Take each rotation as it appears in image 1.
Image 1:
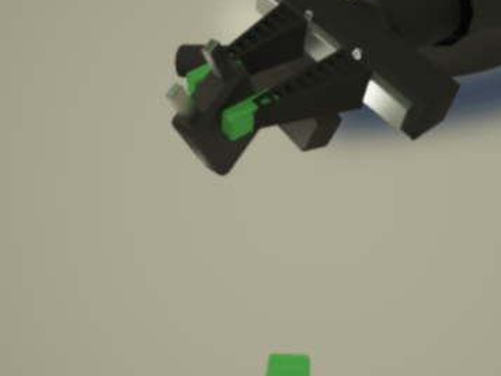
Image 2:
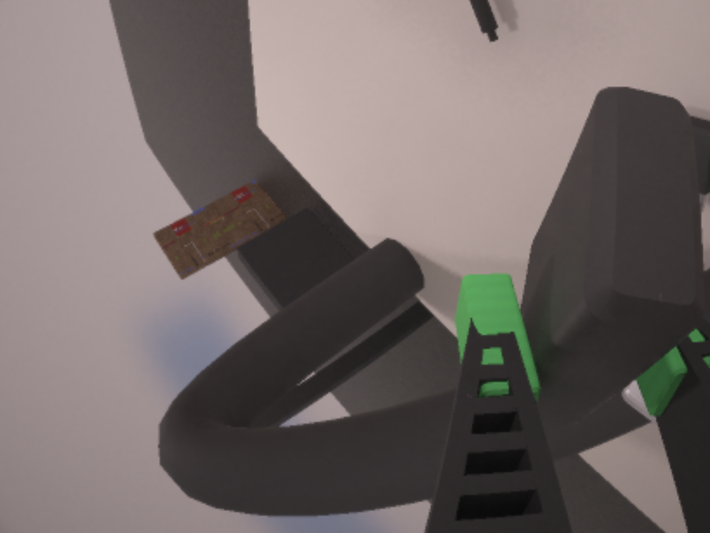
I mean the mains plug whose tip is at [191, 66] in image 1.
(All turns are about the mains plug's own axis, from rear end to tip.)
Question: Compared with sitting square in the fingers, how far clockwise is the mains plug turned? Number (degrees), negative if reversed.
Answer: -16
